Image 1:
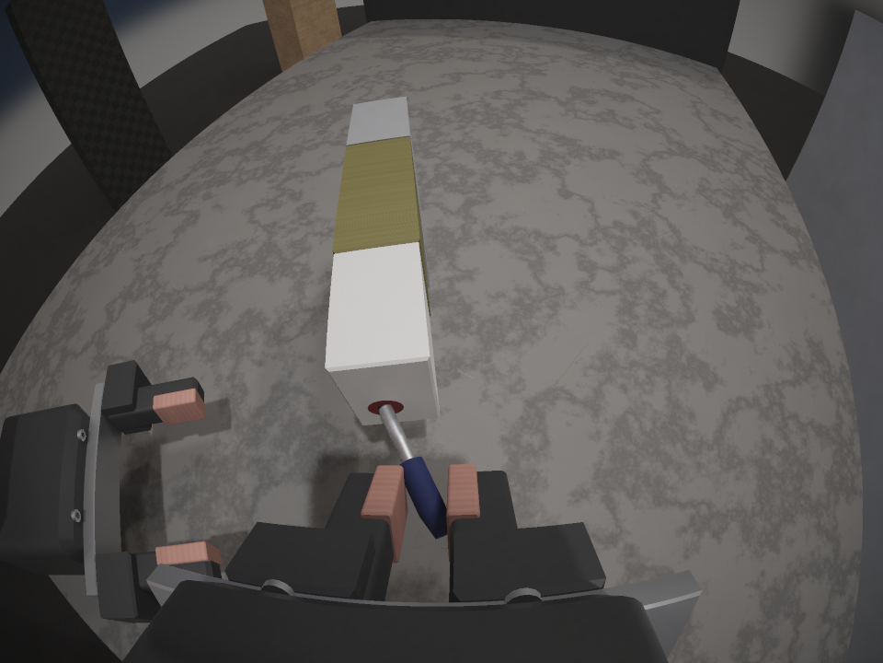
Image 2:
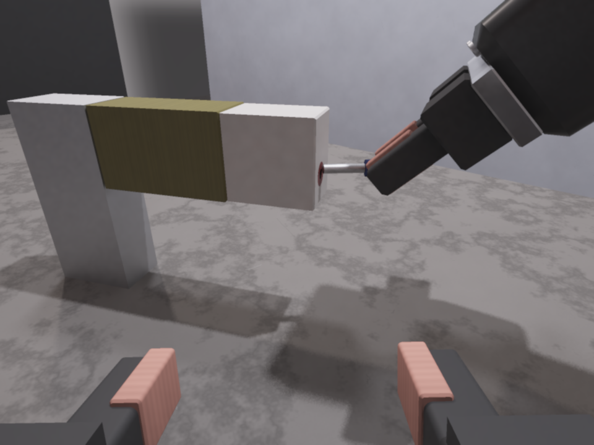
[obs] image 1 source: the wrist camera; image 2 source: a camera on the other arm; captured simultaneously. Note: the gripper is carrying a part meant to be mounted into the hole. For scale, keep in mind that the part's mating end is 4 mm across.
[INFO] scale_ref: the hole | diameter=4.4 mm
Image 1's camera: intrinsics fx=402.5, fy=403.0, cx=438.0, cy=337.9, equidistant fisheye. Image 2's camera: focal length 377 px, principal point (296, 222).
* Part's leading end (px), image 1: (384, 406)
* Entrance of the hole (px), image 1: (385, 407)
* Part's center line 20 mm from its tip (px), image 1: (413, 469)
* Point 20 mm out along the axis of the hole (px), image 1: (389, 476)
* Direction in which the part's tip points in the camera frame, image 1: [-0.42, -0.75, 0.51]
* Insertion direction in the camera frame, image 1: [-0.10, -0.83, 0.54]
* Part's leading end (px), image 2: (322, 168)
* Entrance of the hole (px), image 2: (320, 174)
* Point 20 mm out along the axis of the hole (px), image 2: (369, 178)
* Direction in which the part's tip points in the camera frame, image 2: [-1.00, 0.03, -0.05]
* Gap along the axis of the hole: 0.6 mm
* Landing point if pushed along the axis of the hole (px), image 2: (320, 168)
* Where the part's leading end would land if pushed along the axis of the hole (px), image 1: (384, 404)
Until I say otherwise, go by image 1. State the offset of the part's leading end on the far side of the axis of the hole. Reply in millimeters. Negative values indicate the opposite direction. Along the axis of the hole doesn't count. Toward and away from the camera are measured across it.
-2.2
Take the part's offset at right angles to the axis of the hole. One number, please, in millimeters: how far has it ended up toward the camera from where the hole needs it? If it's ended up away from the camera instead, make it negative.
+2.2 mm
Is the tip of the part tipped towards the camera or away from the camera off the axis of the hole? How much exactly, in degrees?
Away, 3°
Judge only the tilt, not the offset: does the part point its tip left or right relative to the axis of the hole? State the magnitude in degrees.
Left, 19°
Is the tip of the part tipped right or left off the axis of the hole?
Left
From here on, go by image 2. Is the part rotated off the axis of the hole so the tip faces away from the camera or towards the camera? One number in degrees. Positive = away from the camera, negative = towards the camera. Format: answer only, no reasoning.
-19
